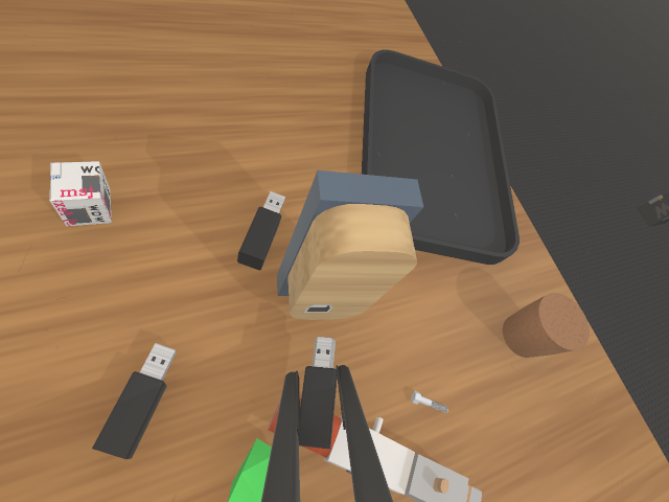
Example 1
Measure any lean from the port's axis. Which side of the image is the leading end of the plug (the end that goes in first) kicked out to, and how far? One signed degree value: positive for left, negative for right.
-11°

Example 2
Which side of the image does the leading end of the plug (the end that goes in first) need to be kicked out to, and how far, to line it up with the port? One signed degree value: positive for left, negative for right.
11°

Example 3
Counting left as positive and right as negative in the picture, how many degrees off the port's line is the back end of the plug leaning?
11°

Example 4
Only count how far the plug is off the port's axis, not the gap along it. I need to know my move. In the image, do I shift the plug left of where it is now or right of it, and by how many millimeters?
Left of it, 1.3 mm

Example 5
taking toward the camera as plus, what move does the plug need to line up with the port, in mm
+6.3 mm

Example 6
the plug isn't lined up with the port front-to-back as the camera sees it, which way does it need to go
forward, toward the camera

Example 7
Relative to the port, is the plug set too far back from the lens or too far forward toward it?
Too far back from the lens, 6.3 mm.

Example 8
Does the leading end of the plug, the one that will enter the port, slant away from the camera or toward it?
away
